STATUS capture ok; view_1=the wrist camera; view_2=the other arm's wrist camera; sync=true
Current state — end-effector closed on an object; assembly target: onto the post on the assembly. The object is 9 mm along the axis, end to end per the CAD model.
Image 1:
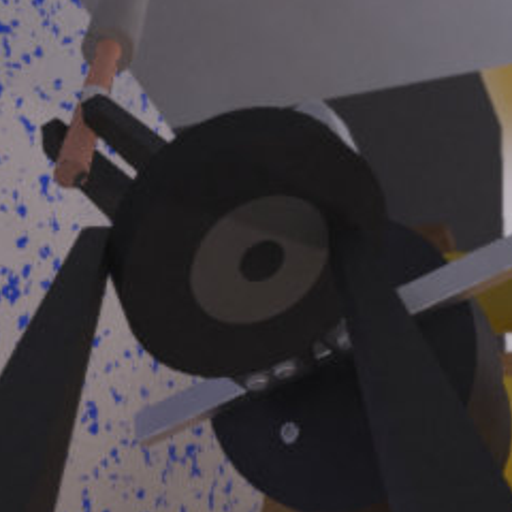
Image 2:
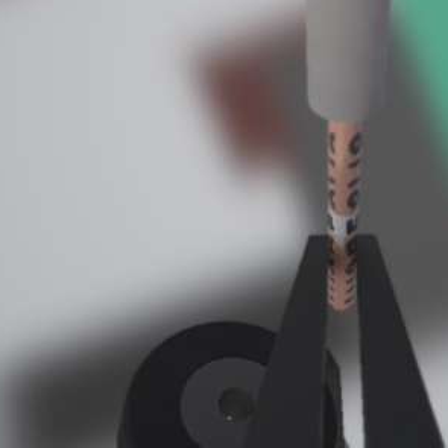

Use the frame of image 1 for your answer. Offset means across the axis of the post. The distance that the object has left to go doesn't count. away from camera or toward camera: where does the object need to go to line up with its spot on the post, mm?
toward camera, 1.2 mm
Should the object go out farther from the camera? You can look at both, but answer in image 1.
No
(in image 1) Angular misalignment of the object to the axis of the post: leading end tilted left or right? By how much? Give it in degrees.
left, 20°
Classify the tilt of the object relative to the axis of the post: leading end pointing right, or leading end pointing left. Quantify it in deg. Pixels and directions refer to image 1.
left, 20°
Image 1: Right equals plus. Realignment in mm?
-27.7 mm
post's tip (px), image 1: (70, 174)
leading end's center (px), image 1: (238, 226)
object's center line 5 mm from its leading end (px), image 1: (251, 244)
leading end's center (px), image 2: (236, 403)
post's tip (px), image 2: (341, 298)
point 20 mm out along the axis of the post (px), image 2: (340, 350)
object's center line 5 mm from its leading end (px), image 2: (231, 420)
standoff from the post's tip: 8.0 mm
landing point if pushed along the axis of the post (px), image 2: (233, 382)
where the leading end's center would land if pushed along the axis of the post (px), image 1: (237, 198)
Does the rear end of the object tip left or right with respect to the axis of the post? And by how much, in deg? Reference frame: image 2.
left, 18°
